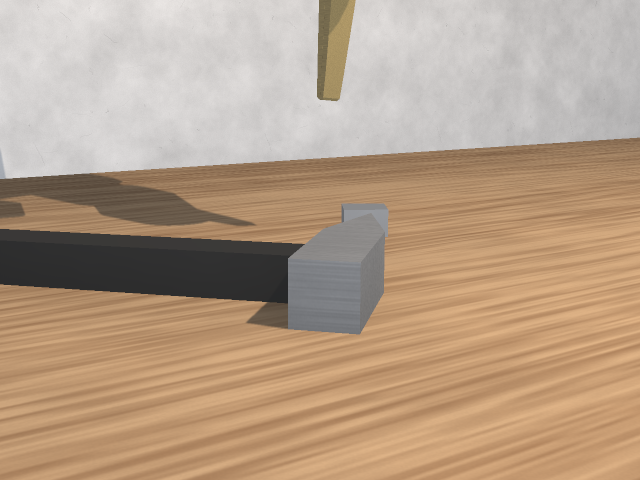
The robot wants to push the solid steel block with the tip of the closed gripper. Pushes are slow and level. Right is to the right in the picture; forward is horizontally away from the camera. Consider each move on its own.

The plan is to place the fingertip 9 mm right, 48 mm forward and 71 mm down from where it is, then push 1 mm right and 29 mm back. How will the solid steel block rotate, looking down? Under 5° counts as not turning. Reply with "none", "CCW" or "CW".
CCW

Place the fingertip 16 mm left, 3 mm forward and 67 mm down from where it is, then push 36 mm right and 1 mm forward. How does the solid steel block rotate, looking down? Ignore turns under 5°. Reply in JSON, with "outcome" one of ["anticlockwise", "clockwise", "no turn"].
{"outcome": "anticlockwise"}

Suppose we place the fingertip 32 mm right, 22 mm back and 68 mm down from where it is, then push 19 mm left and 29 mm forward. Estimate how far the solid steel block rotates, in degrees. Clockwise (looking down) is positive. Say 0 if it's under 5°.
26
